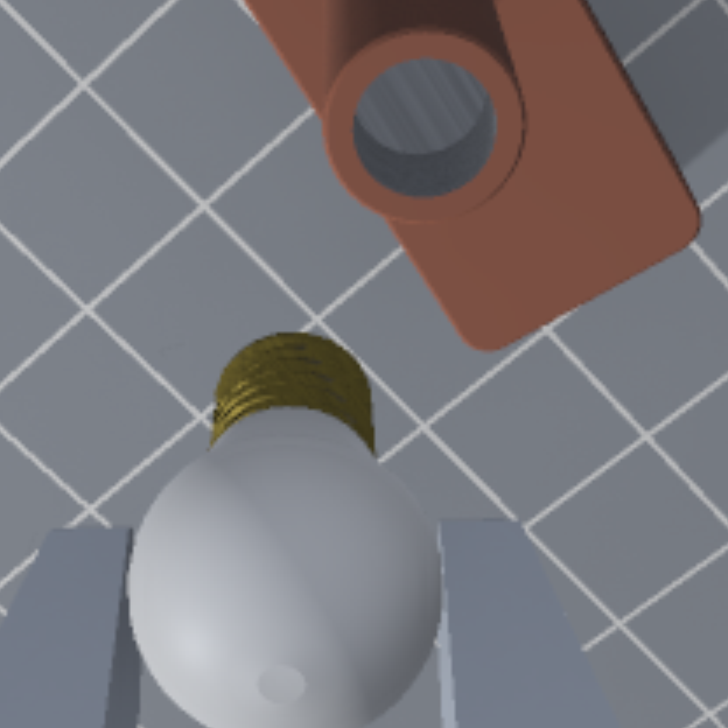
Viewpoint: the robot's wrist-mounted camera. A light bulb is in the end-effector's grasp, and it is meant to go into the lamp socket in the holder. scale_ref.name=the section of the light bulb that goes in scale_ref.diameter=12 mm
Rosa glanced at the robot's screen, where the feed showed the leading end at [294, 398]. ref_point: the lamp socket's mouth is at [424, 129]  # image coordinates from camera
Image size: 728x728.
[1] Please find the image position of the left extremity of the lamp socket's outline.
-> [352, 132]
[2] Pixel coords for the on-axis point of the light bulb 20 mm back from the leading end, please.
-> [287, 546]
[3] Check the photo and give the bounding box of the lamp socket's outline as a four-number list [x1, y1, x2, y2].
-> [353, 58, 496, 197]
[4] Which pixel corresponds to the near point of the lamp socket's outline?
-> [422, 58]
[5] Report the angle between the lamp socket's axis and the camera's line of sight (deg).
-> 18
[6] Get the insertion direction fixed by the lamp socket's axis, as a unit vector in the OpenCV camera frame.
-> [0.02, -0.47, 0.88]
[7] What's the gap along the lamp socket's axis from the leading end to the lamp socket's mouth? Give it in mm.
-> 32.4 mm
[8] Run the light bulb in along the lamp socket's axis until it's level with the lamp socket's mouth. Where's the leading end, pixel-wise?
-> [300, 240]
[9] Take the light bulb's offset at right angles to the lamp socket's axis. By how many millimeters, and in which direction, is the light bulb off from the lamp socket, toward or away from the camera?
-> 9.8 mm away from the camera
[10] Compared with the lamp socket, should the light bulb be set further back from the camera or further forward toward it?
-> Further forward
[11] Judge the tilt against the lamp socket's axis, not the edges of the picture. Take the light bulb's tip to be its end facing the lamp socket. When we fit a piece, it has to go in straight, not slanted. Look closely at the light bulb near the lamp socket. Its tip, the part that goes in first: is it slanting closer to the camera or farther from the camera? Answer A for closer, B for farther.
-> A
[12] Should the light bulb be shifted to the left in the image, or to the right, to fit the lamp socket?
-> It should be shifted to the right.
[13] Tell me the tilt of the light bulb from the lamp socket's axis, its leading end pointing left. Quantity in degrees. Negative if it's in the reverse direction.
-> 0
